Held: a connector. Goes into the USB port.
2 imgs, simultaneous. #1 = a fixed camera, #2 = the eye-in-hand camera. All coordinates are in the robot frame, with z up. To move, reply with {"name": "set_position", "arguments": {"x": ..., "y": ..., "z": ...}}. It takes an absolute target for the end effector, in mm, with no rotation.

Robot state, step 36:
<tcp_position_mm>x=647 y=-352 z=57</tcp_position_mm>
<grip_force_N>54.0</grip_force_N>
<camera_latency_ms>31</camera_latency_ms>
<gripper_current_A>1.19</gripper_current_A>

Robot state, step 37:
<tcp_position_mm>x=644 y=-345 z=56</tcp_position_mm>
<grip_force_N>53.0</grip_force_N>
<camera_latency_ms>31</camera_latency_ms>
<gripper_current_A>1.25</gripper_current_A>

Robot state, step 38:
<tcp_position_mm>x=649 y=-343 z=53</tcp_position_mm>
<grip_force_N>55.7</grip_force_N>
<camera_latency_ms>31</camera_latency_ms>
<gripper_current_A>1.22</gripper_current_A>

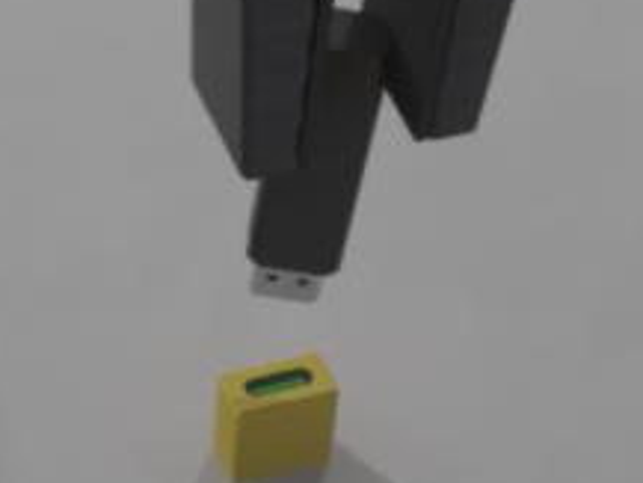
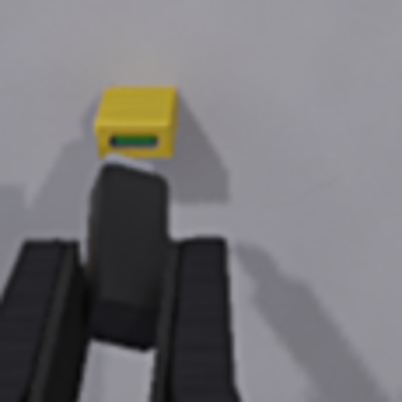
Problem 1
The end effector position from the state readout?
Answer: x=649 y=-343 z=53

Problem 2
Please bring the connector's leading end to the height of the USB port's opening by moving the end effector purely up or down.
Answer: {"name": "set_position", "arguments": {"x": 649, "y": -343, "z": 42}}

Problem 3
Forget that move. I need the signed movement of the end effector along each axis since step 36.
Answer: x=2 y=9 z=-4
